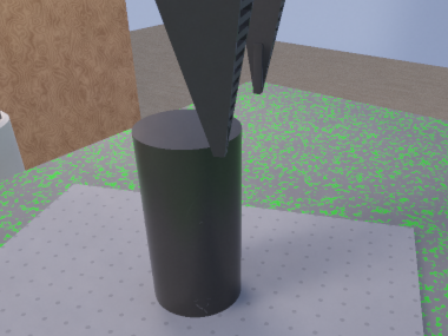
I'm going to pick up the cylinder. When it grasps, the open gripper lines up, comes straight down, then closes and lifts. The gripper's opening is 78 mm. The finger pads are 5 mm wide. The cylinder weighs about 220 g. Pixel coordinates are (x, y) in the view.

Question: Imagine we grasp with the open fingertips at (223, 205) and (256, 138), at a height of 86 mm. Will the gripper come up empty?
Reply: Yes
